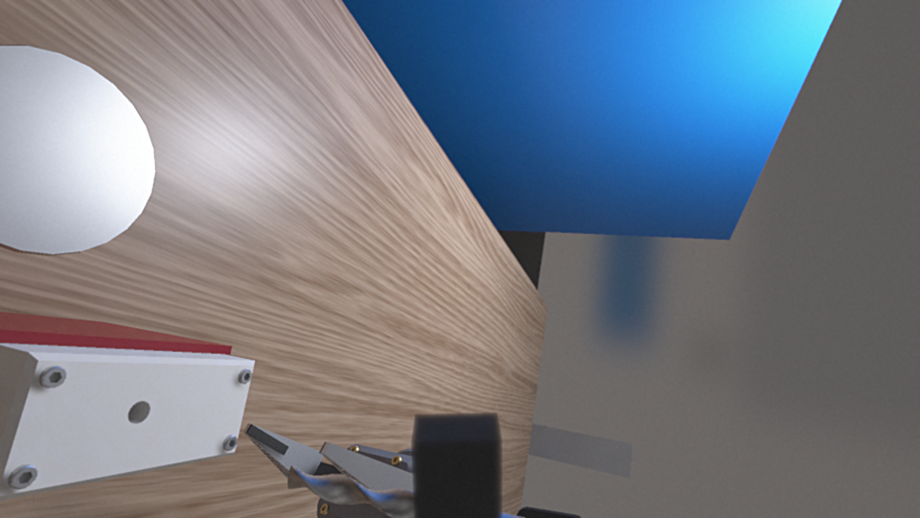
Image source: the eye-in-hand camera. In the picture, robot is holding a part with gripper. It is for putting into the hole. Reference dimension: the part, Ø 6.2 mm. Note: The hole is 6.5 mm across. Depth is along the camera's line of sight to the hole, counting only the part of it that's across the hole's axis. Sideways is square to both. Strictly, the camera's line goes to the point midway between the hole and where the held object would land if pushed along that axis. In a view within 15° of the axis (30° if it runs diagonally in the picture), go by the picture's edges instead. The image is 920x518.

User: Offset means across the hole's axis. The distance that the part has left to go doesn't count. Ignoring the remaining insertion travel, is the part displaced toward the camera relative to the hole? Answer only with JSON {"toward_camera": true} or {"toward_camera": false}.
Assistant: {"toward_camera": true}
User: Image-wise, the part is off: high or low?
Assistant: Low
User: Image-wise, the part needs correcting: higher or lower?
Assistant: Higher
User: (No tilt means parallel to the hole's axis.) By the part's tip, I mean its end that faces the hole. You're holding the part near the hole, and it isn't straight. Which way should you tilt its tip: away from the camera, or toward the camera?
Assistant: away
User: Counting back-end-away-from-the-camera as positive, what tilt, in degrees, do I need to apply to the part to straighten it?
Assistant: -13.4 degrees
